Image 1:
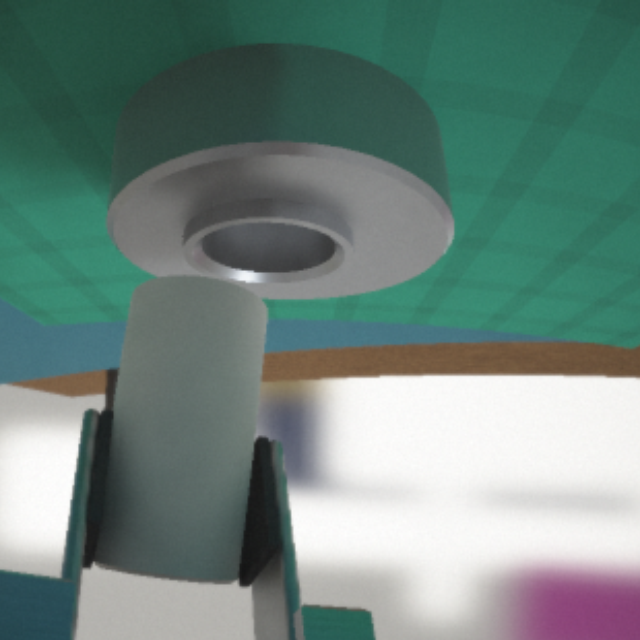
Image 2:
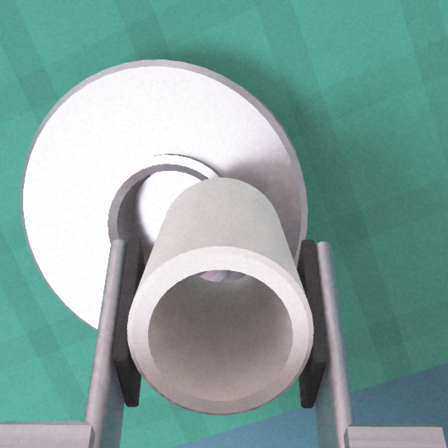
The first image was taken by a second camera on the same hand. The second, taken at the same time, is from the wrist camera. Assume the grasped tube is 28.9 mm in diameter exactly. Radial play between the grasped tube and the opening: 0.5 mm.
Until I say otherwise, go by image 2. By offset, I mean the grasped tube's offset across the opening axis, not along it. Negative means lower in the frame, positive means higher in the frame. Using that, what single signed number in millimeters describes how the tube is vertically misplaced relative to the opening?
+0.7 mm
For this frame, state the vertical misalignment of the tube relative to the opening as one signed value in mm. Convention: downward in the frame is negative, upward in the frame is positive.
+0.7 mm
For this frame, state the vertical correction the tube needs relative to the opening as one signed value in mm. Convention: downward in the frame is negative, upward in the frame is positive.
-0.7 mm
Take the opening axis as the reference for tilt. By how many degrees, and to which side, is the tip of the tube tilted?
6.1° to the left
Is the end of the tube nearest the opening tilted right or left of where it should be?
left
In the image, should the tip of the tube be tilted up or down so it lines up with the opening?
down
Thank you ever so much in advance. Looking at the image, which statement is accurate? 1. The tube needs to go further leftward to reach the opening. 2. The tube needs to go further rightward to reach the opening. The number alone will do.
1
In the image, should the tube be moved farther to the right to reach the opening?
No
